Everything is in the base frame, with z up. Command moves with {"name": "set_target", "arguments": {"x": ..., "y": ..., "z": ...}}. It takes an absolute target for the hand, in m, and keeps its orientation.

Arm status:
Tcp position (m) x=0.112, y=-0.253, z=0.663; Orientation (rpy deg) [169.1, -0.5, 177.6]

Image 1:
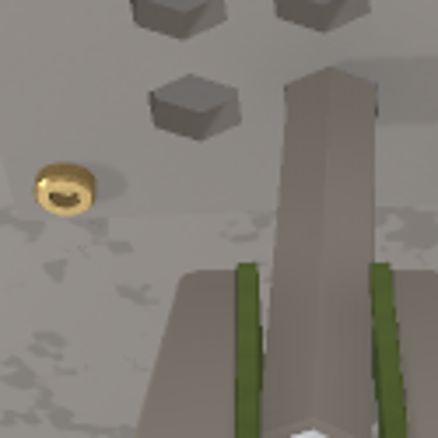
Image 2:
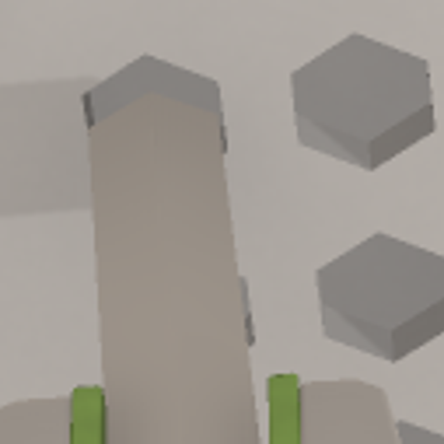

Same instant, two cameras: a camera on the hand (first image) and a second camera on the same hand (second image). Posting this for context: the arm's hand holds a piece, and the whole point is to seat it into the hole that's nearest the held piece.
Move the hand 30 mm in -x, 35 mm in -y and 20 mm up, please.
{"name": "set_target", "arguments": {"x": 0.082, "y": -0.288, "z": 0.683}}
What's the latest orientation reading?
[169.1, -0.5, 177.6]
